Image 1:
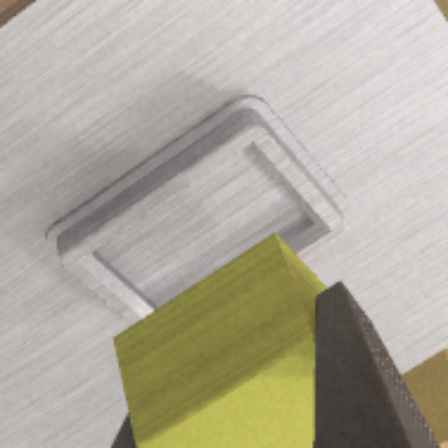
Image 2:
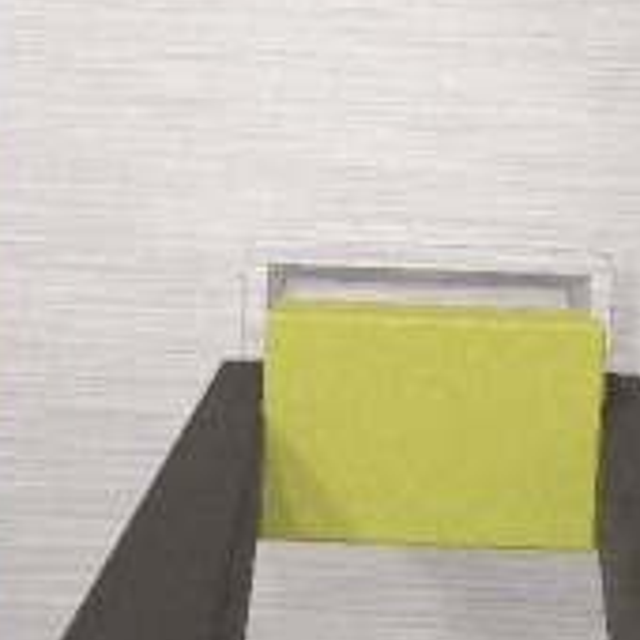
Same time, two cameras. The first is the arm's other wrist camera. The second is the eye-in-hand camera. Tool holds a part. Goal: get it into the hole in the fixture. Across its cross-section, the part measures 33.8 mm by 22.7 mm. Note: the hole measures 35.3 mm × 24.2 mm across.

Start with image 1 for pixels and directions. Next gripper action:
It's lined up and straight, so slide it straight in.
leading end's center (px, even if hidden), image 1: (228, 318)
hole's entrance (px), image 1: (206, 245)
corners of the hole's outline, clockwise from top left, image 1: (91, 260), (249, 154), (318, 230), (167, 327)
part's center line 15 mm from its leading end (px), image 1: (247, 380)
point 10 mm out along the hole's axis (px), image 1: (217, 281)
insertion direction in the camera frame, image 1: [-0.20, -0.68, 0.70]
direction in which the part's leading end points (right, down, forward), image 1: [-0.21, -0.68, 0.70]
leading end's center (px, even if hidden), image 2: (428, 404)
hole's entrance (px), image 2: (425, 385)
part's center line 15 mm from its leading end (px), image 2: (430, 421)
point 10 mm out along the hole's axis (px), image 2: (426, 394)
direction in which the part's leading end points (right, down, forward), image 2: [0.01, -0.06, 1.00]
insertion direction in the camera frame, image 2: [0.01, -0.06, 1.00]
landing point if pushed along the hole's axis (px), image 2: (425, 386)
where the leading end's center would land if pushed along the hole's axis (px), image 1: (205, 245)

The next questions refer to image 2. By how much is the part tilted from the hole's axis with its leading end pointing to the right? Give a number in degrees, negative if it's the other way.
0
